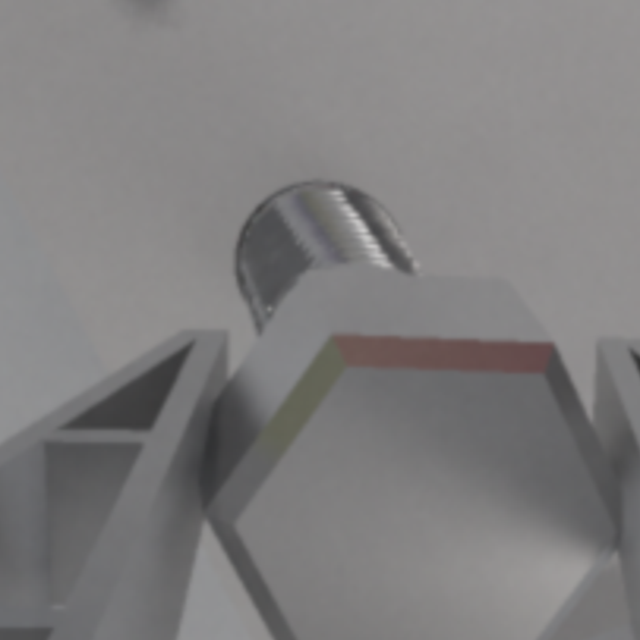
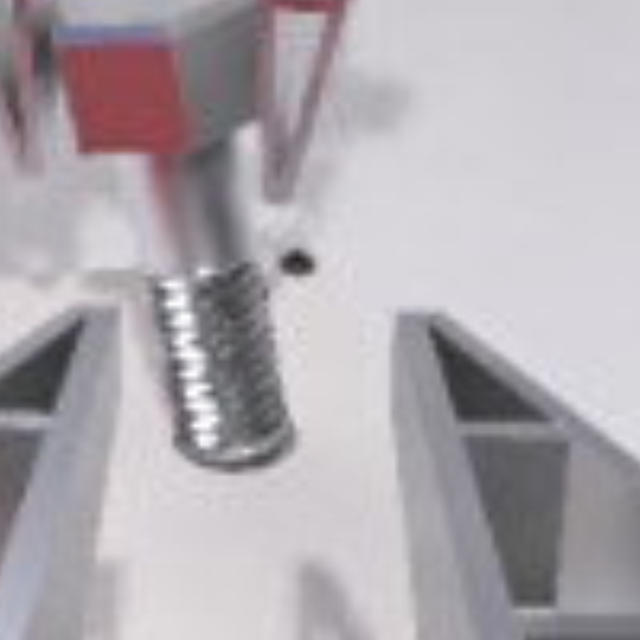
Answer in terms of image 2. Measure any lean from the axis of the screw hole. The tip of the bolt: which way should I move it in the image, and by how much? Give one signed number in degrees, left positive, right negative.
9°

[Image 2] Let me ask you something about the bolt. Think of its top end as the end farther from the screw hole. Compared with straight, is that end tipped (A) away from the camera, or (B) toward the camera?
A

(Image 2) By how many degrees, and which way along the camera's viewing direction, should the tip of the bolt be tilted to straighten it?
3° away from the camera

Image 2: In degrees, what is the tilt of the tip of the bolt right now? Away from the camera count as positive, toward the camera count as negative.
-3°

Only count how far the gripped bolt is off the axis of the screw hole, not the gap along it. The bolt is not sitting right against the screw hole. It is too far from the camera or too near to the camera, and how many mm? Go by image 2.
Too near to the camera, by 0.9 mm.

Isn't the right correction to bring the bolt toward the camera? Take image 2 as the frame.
No

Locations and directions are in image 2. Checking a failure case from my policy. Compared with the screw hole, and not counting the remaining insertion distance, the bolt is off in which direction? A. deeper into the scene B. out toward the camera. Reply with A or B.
B
